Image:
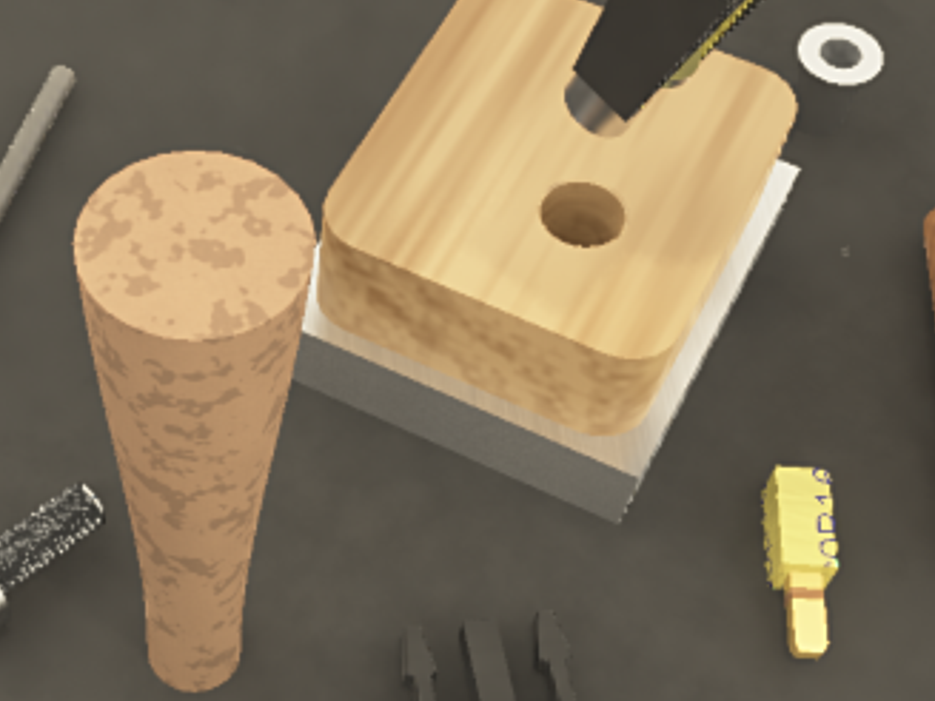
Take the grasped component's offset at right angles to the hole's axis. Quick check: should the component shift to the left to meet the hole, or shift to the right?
It should shift to the right.

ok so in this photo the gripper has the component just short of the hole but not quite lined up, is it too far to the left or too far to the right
too far to the left

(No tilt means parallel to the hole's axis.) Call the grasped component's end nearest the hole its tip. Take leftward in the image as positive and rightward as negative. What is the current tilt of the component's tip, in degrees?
20°

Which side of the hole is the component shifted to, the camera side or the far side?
The far side, 1.6 mm.

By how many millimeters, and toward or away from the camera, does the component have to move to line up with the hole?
1.6 mm toward the camera.
